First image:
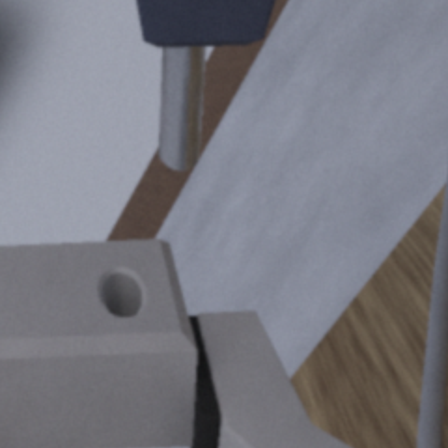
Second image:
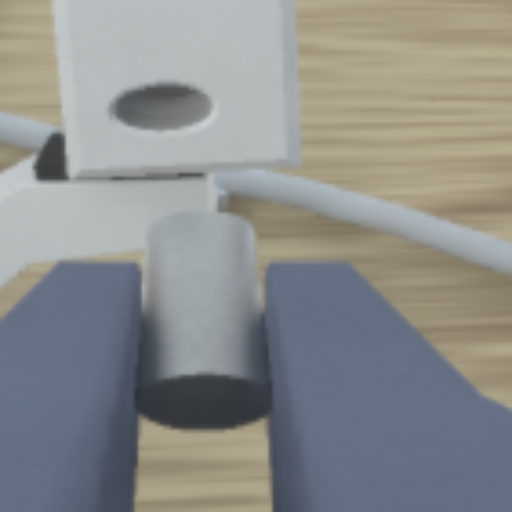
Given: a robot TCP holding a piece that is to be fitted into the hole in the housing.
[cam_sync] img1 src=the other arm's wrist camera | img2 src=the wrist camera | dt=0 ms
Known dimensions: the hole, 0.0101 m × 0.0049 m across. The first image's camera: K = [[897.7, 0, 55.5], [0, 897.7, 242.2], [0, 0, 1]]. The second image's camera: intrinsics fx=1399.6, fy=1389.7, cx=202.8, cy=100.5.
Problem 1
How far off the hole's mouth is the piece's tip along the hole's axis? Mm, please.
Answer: 16.6 mm
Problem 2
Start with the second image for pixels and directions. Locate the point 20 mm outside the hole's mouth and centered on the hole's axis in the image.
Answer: (156, 178)
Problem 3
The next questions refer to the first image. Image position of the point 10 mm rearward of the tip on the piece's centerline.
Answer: (182, 69)
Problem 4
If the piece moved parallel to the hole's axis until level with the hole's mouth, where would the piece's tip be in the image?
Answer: (174, 273)
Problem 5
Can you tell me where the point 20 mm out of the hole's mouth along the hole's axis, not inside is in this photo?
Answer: (121, 140)
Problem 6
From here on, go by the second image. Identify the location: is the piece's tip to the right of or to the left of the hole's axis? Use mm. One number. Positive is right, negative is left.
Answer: 4.1
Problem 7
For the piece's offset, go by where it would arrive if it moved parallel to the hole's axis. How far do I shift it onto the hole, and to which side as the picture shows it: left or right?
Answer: 4.1 mm to the left
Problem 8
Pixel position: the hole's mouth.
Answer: (163, 109)
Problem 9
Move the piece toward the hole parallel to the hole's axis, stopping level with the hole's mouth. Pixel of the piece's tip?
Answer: (200, 171)
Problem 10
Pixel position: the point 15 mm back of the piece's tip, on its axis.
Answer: (202, 308)
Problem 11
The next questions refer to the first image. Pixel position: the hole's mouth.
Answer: (121, 291)
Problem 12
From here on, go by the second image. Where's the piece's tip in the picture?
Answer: (200, 234)
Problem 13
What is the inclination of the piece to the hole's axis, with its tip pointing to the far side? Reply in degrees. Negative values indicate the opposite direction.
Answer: -1
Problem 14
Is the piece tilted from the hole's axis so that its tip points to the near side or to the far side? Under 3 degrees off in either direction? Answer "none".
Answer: none
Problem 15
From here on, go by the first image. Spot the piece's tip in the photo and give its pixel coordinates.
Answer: (178, 152)
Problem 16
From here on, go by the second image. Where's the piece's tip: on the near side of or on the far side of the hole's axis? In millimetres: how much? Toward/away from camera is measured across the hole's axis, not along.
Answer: Far side, 6.5 mm
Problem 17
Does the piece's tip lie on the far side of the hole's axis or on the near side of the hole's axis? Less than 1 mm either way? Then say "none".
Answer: Far side
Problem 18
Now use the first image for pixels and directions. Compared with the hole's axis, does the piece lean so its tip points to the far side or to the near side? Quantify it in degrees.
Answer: Near side, 1 degree
